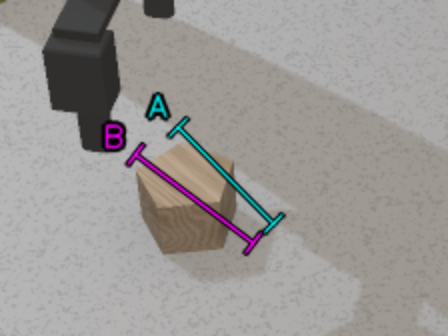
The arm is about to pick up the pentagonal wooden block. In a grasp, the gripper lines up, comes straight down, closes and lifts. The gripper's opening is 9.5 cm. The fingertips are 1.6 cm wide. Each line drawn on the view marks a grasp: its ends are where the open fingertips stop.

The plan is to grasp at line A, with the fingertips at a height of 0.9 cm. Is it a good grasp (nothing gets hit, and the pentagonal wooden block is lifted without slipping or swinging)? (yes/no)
no
